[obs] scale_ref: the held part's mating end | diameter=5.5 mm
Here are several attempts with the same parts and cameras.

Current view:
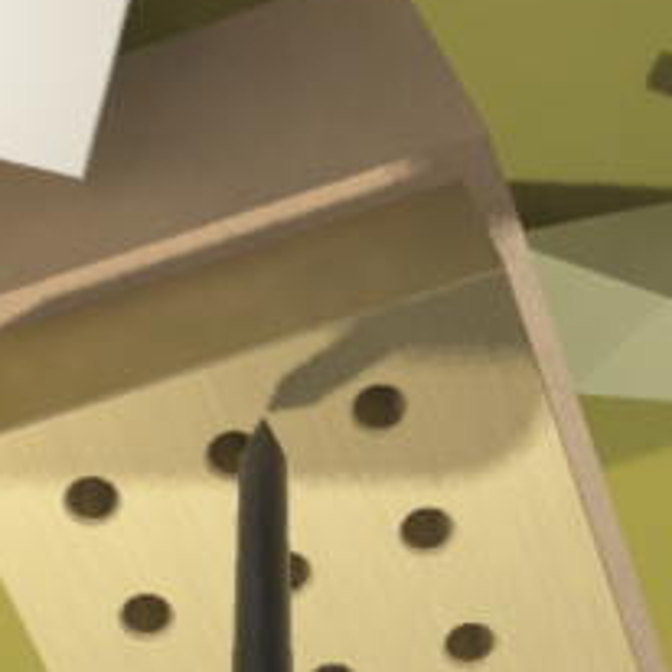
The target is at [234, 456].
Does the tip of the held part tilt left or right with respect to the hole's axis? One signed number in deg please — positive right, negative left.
2.7
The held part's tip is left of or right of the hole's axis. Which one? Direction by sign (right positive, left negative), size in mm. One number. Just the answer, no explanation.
3.7
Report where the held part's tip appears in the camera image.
[263, 420]
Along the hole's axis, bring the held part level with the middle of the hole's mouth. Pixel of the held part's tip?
[262, 413]

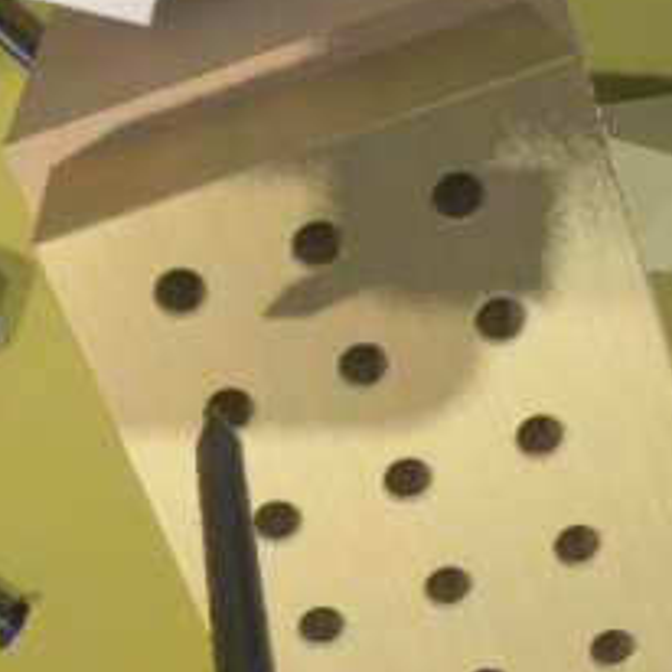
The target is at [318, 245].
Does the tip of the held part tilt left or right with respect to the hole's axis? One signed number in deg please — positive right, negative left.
-2.6
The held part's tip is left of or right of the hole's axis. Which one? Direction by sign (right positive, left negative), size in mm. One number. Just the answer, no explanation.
-15.6
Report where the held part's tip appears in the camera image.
[213, 406]
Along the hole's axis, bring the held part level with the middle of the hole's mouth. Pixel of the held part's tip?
[210, 342]

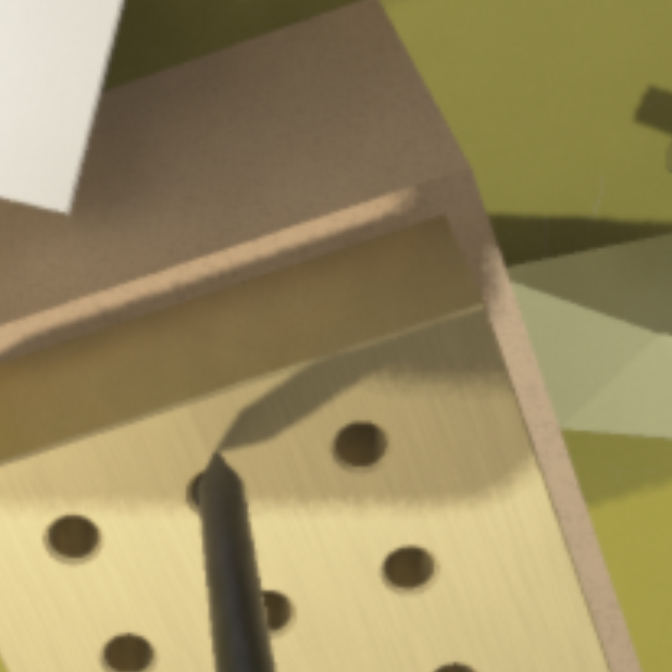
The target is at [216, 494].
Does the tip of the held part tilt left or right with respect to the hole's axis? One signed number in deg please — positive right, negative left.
-3.4
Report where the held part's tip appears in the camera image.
[215, 454]
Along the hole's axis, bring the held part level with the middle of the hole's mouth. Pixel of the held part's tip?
[215, 451]

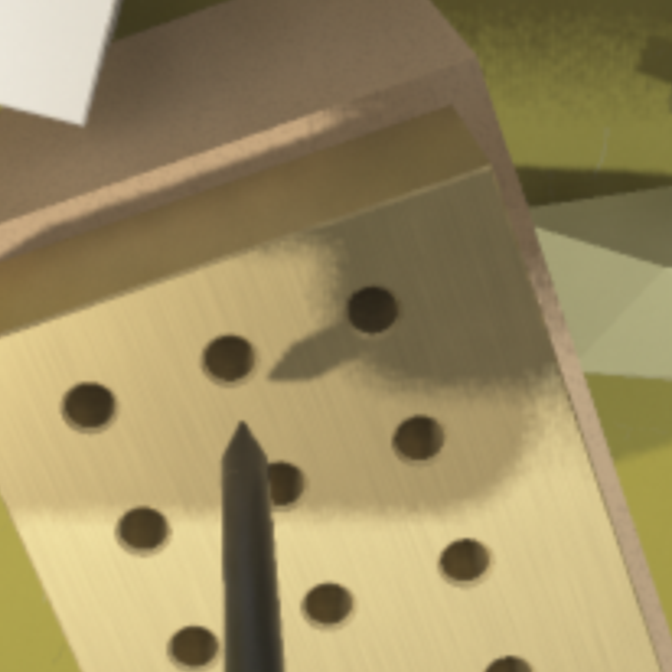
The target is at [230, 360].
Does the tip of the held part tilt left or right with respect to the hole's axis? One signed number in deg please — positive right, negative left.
0.1
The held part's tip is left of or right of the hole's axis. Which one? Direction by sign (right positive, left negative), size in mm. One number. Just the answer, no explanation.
1.2
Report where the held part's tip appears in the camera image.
[242, 423]
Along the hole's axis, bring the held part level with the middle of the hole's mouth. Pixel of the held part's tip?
[240, 392]

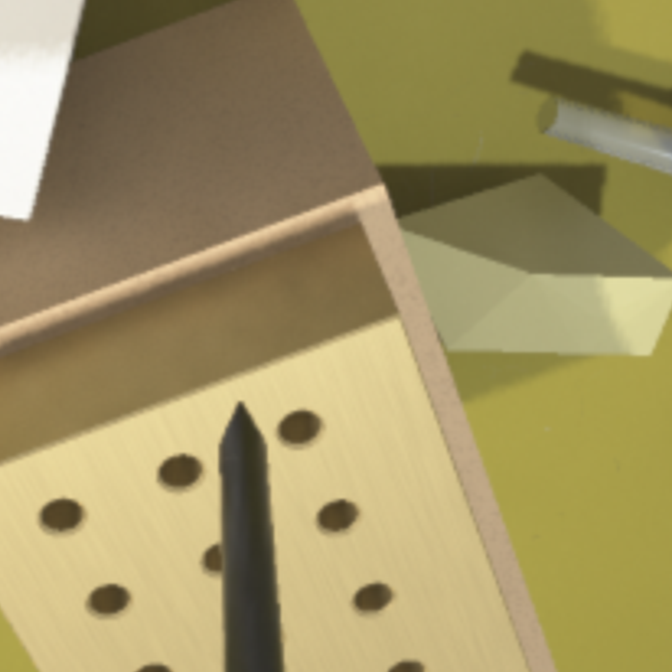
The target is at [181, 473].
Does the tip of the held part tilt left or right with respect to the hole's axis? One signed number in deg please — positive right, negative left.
5.4
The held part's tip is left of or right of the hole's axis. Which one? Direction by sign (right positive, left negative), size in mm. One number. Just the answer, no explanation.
9.3
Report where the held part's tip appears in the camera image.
[240, 403]
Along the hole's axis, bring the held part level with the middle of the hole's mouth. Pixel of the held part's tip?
[216, 285]

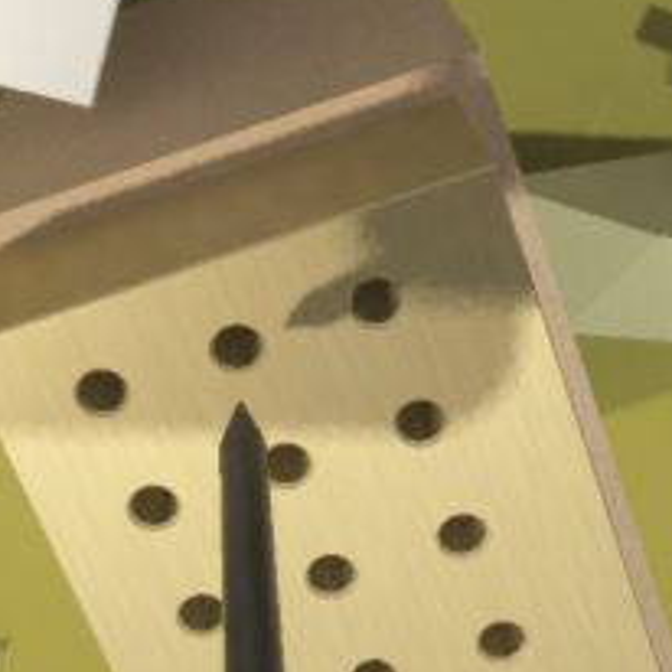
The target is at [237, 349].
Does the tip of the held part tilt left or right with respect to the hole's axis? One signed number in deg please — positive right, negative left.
0.0
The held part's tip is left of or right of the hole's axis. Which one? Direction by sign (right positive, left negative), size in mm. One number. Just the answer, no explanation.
0.0
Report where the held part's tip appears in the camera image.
[240, 403]
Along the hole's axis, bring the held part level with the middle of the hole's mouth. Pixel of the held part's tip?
[237, 349]

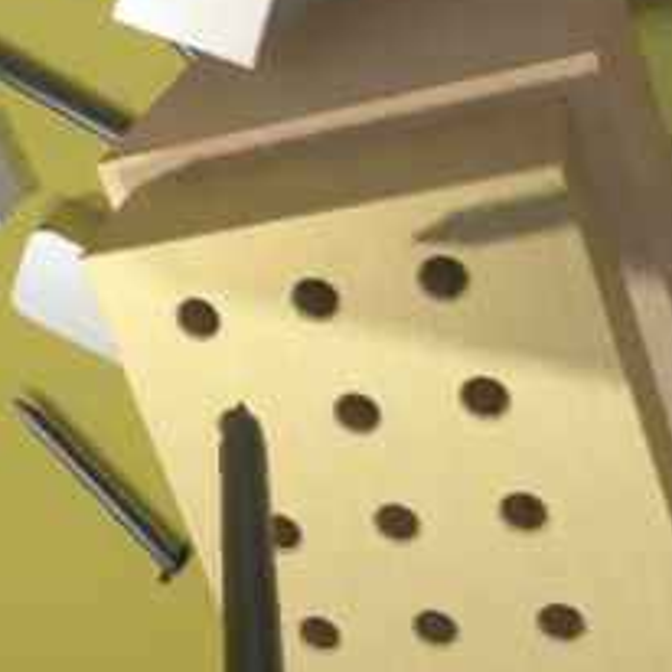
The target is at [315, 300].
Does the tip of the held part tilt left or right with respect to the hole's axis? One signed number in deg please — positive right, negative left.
-16.3
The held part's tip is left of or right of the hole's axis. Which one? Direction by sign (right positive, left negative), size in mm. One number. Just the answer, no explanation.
-3.4
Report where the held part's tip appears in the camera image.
[240, 403]
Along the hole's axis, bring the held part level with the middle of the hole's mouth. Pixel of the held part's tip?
[298, 279]

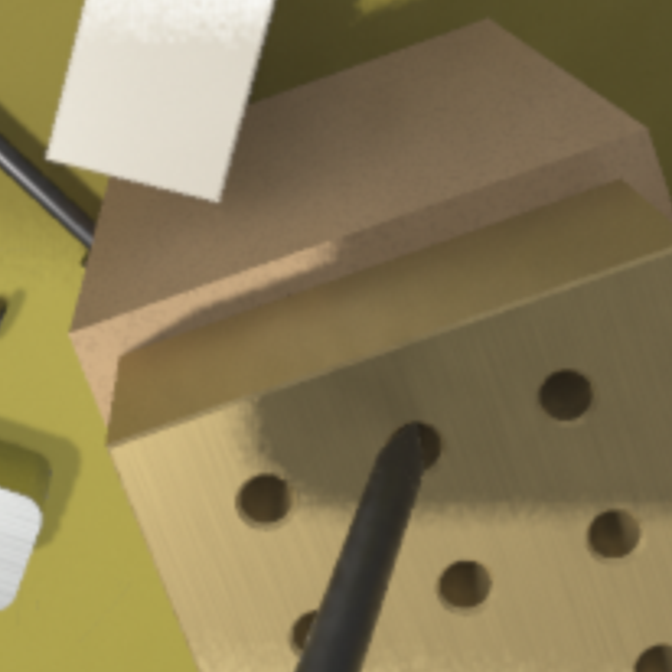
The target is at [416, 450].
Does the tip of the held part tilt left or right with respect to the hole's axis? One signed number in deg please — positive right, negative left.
21.9
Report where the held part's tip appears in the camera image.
[414, 424]
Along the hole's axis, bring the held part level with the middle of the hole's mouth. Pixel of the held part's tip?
[413, 421]
